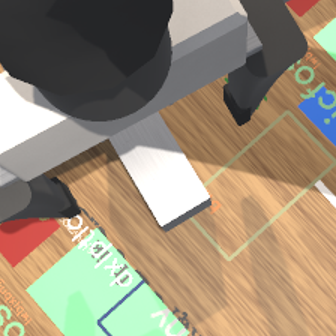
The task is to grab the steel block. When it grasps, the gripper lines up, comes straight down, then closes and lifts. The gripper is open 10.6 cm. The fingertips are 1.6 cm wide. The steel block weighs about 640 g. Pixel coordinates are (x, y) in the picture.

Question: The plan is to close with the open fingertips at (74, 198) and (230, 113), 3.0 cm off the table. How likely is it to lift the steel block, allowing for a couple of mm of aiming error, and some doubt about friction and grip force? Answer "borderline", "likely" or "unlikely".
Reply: borderline
